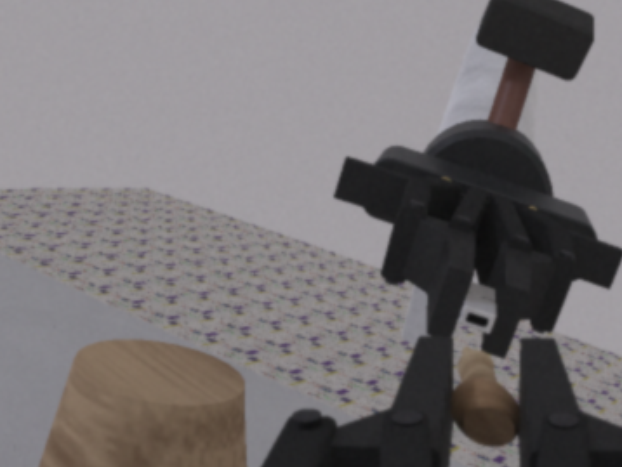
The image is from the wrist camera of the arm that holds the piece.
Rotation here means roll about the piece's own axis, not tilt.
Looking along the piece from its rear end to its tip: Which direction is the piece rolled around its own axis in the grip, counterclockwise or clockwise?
clockwise
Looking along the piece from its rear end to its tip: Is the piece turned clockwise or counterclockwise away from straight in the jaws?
clockwise
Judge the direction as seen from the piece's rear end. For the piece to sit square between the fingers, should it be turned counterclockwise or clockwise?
counterclockwise
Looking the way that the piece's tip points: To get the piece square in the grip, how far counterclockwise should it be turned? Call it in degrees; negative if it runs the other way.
26.0
